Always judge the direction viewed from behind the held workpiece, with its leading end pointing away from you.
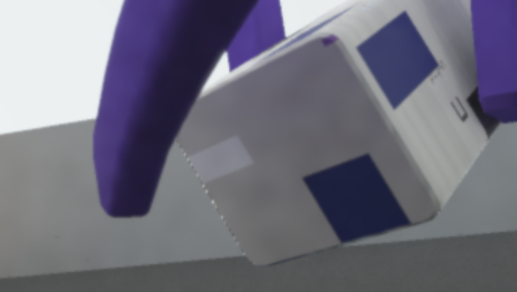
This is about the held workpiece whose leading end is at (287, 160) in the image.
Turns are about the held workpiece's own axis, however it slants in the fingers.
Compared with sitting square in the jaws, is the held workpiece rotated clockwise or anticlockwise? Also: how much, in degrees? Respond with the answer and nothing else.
clockwise, 14 degrees
